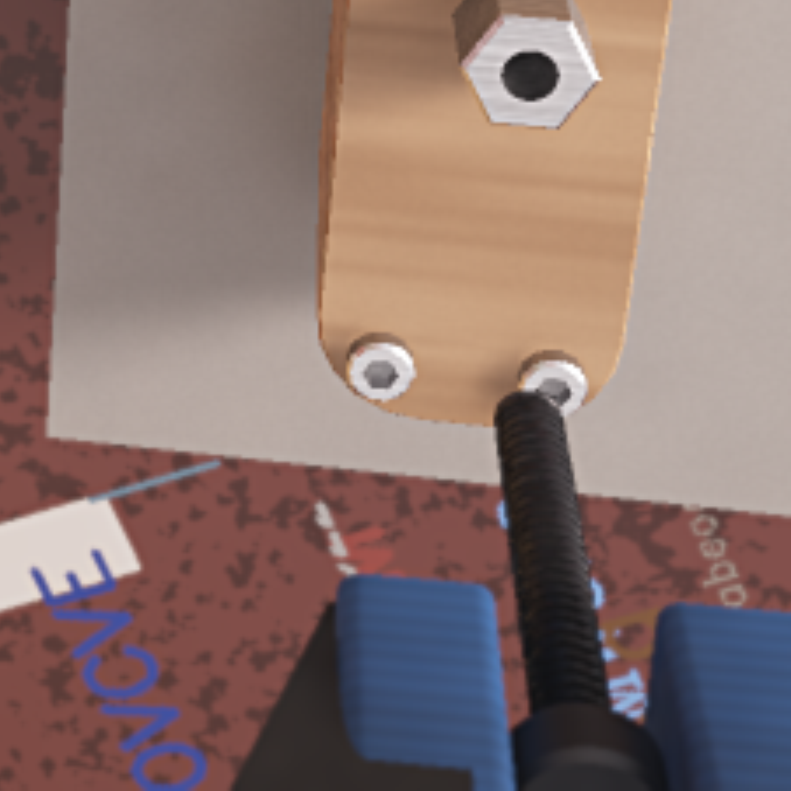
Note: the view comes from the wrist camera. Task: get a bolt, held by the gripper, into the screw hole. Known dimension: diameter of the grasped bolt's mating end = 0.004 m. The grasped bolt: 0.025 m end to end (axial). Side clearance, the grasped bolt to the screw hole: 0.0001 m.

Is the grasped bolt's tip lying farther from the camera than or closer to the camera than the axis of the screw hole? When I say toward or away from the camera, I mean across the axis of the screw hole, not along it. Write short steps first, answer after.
Tip at [528, 417], screw hole at [530, 75]
Gap along the axis ≈ 34.2 mm
Pushed straight in, it lands at [480, 93]
Its miss has a component of 11.0 px farther from the camera
Scale that way ≈ 12.16 px/mm
Offset = 11.0 / 12.16 = 0.9 mm
So: Farther
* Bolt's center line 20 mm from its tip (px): [572, 718]
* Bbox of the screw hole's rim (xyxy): [501, 49, 559, 101]
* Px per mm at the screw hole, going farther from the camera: 12.2
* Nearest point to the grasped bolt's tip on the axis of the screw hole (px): [592, 396]
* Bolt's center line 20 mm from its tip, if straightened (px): [572, 718]
